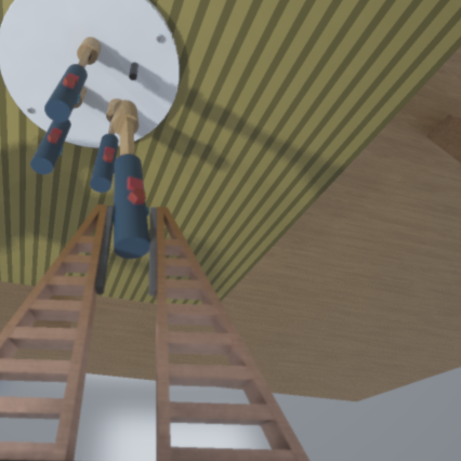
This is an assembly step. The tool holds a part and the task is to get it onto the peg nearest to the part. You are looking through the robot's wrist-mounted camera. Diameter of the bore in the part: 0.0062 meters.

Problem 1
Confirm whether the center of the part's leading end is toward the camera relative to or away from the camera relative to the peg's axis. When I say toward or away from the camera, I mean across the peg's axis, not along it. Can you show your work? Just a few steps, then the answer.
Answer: Leading end at (125, 110), peg at (132, 77)
Gap along the axis ≈ 41.3 mm
Pushed straight on, it lands at (130, 80)
Its miss has a component of 3.8 px away from the camera
Scale that way ≈ 1.37 px/mm
Offset = 3.8 / 1.37 = 2.8 mm
Final answer: Away

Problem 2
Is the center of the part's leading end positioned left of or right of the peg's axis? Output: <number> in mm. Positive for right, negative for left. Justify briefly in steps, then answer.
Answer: Leading end at (125, 110), peg at (132, 77)
Gap along the axis ≈ 41.3 mm
Pushed straight on, it lands at (130, 80)
Its miss has a component of 2.3 px left
Scale that way ≈ 1.46 px/mm
Offset = 2.3 / 1.46 = 1.6 mm
Final answer: -1.6

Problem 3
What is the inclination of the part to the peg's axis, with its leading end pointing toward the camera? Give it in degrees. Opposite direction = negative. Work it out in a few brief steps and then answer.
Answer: If it were straight, the part would be seen about 30° from end-on
It's seen about 29° from end-on
Its tail end leans 30 - 29 = 1° toward the camera, so its leading end points away from the camera
Final answer: -1

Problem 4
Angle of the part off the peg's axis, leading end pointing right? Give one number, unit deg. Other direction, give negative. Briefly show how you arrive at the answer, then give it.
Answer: Leading end at (125, 110)
50 mm back along its center line: (127, 166)
If it were straight, that would be at (116, 167)
The difference has a component of 11.6 px right
At about 2.27 px/mm, that's 11.6 / 2.27 = 5.1 mm
Its tail end leans asin(5.1 / 50) = 6° that way, so its leading end points left
Final answer: -6

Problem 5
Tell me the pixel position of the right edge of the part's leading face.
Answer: (137, 111)

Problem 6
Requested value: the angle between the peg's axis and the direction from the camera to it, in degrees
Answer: 24 degrees

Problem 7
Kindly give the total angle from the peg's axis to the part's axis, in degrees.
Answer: 6 degrees
